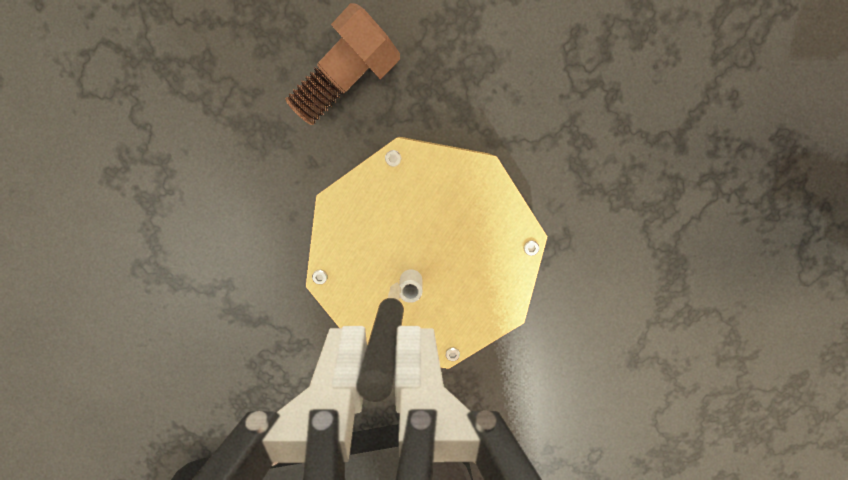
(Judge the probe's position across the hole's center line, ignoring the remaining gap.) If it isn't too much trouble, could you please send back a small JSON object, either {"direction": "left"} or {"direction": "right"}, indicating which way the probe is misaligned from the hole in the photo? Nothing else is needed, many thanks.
{"direction": "left"}
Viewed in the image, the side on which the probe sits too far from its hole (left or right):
Left
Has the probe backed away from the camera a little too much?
No
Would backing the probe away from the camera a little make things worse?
No
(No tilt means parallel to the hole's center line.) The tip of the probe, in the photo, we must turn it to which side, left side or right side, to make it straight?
left
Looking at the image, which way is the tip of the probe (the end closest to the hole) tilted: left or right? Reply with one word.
right
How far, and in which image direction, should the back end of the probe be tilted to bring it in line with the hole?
2° to the right
